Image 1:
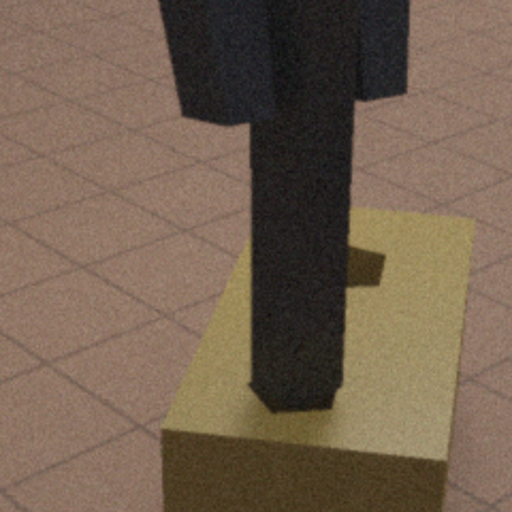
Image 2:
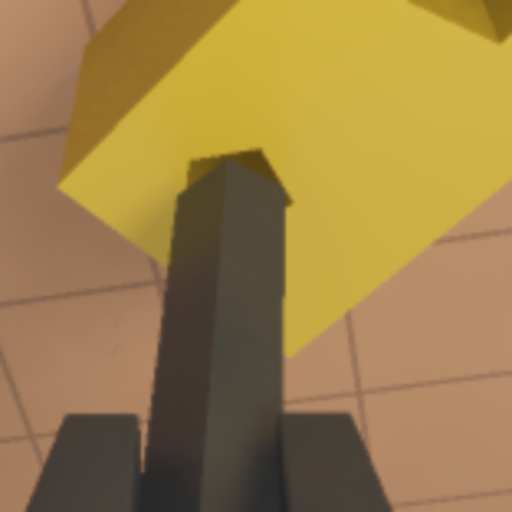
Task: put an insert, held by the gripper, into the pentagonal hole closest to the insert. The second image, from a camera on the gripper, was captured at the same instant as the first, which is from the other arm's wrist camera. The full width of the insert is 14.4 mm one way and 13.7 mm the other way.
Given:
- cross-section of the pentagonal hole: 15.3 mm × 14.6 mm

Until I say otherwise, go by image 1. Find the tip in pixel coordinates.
(296, 379)
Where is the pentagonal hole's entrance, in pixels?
(295, 389)
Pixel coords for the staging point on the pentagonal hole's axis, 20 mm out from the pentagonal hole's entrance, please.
(299, 278)
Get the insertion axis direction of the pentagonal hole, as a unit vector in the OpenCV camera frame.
[-0.05, 0.86, 0.50]
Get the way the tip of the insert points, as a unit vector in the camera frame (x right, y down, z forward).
[-0.04, 0.83, 0.56]
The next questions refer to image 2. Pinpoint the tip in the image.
(233, 206)
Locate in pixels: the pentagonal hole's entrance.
(234, 196)
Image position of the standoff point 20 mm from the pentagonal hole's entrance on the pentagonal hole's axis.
(235, 284)
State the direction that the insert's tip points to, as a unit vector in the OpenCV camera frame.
[0.03, -0.68, 0.73]
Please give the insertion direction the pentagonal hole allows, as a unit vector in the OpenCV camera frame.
[-0.01, -0.65, 0.76]
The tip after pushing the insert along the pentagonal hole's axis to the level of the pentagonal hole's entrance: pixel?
(233, 198)
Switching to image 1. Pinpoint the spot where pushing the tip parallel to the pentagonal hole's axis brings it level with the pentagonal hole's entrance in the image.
(295, 390)
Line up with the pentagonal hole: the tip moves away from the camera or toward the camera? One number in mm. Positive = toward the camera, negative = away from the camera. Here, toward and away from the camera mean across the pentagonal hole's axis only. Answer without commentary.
0
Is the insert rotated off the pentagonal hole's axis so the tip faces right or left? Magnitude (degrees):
1 deg right
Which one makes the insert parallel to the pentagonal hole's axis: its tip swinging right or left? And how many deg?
1 deg left
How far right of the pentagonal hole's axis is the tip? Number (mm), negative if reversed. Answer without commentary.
0
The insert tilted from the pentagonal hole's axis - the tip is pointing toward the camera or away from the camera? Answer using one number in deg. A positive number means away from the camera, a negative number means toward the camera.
4
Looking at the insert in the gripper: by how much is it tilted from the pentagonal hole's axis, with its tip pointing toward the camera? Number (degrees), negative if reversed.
-4
